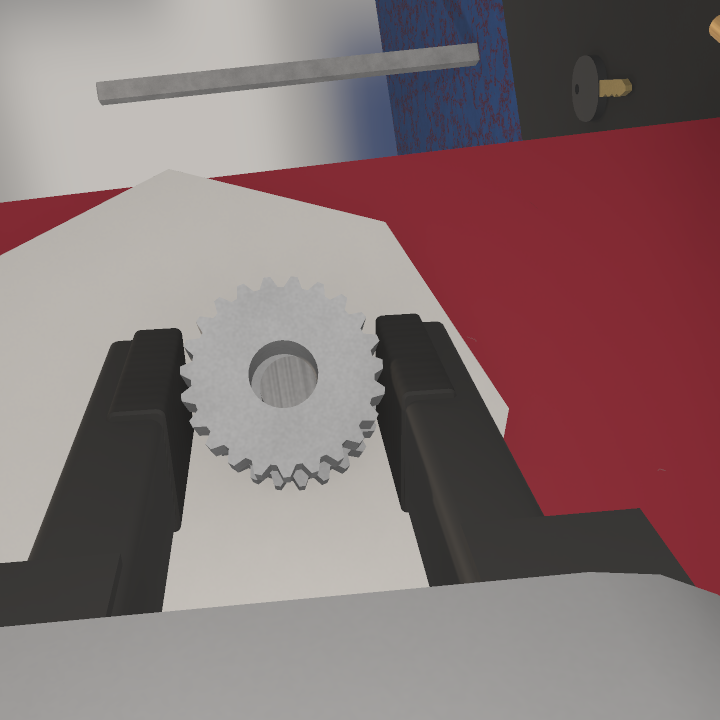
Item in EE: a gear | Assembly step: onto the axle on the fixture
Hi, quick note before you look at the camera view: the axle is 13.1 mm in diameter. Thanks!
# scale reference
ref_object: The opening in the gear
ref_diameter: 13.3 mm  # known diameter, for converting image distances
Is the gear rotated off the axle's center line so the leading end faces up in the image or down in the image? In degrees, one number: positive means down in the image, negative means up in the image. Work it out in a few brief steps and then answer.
Leading end at [284, 385]
10 mm back along its center line: [283, 375]
If it were straight, that would be at [283, 375]
The difference has a component of 0.0 px down in the image
At about 5.09 px/mm, that's 0.0 / 5.09 = 0.0 mm
Its tail end leans asin(0.0 / 10) = 0° that way
Final answer: 0

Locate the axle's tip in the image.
[291, 386]

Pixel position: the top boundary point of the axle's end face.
[292, 356]

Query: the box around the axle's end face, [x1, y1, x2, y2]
[260, 356, 323, 417]

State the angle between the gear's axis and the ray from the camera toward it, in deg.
12

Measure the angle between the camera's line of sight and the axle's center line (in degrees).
12

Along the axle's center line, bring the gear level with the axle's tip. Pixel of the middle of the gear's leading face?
[284, 387]
